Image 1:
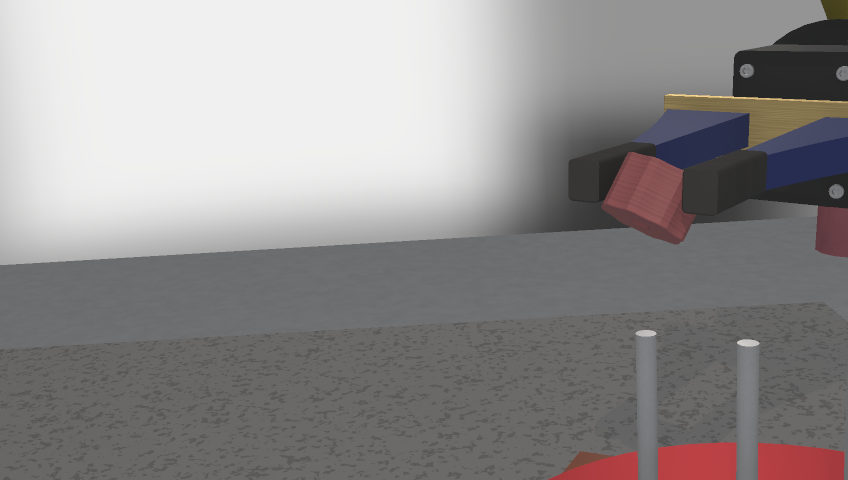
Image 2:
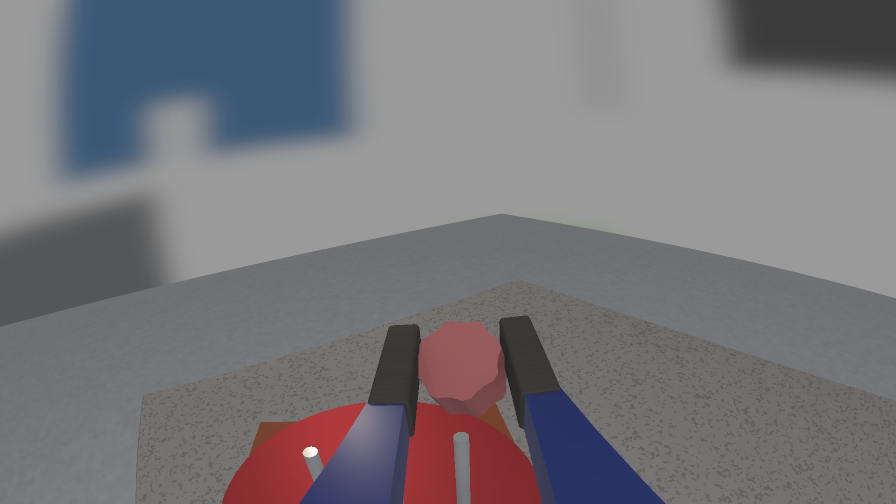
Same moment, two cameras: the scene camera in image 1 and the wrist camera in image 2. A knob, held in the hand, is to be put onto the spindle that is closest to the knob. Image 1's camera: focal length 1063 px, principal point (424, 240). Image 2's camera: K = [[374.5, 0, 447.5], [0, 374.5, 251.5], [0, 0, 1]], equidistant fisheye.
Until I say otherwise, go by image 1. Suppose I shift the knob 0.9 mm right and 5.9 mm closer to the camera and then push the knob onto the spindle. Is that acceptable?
No. Swing the knob's upper end 26.3° left and 24.0° closer to the camera, pivoting on its lower end. Then make that move, and slide it straight on.
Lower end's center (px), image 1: (640, 224)
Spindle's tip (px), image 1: (646, 333)
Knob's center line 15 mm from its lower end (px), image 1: (664, 176)
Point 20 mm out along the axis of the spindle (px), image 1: (645, 263)
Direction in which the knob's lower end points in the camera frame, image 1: [-0.45, 0.89, -0.07]
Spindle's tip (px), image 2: (461, 436)
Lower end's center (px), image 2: (470, 379)
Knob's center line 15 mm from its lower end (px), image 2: (457, 360)
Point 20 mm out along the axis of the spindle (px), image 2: (459, 394)
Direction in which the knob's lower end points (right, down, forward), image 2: [0.27, 0.64, 0.72]
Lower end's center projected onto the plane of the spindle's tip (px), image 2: (471, 445)
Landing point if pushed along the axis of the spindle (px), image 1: (642, 326)
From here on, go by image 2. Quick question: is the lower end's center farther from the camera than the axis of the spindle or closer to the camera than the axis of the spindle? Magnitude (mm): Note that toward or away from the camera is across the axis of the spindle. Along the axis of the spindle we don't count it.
Closer, 4.8 mm
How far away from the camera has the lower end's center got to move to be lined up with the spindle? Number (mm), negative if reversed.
4.8
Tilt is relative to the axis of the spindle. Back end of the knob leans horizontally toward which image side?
Left
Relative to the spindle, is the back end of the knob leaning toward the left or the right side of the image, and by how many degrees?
Toward the left side, 13.1 degrees
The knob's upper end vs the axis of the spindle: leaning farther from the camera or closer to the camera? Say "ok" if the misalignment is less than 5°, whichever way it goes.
Closer
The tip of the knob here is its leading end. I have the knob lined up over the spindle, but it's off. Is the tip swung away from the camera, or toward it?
Away from the camera.
